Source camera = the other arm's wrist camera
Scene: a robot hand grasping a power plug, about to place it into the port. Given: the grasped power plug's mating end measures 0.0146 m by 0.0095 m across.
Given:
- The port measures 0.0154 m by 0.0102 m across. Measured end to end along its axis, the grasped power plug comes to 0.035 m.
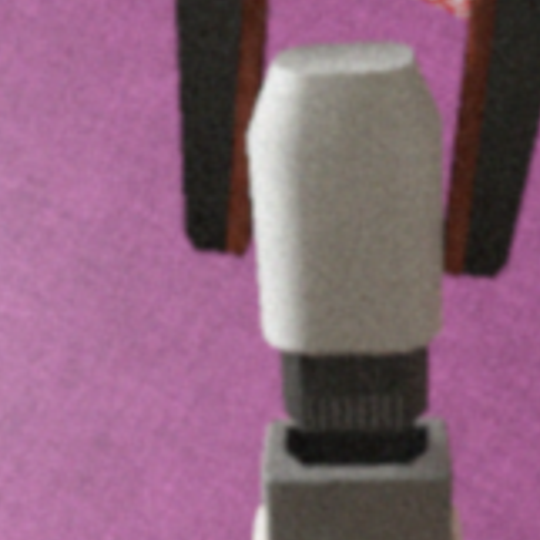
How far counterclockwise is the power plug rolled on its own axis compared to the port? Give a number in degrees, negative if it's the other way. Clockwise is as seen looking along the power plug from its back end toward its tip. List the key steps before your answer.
Across its tip, its midline runs from [284, 409] to [429, 406]
Matched to the port, that would run from [284, 410] to [429, 405]
So it's rolled about 1° clockwise
So: -1
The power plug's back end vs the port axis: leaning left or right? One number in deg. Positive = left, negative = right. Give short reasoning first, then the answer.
Tip at [356, 408]
30 mm back along its center line: [345, 111]
If it were straight, that would be at [352, 102]
The difference has a component of 6.4 px left
At about 11.25 px/mm, that's 6.4 / 11.25 = 0.6 mm
Its back end leans asin(0.6 / 30) = 1° that way, so its tip points right
So: +1
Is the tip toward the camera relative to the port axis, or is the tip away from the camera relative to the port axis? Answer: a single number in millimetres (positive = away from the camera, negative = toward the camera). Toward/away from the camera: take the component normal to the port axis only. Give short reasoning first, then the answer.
Tip at [356, 408], port at [357, 445]
Gap along the axis ≈ 5.5 mm
Pushed straight in, it lands at [357, 457]
Its miss has a component of 12.0 px toward the camera
Scale that way ≈ 4.23 px/mm
Offset = 12.0 / 4.23 = 2.8 mm
So: -2.8
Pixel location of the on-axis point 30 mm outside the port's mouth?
[352, 155]
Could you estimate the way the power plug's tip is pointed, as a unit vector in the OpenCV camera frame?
[0.06, 0.81, 0.58]
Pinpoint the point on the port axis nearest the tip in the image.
[356, 396]
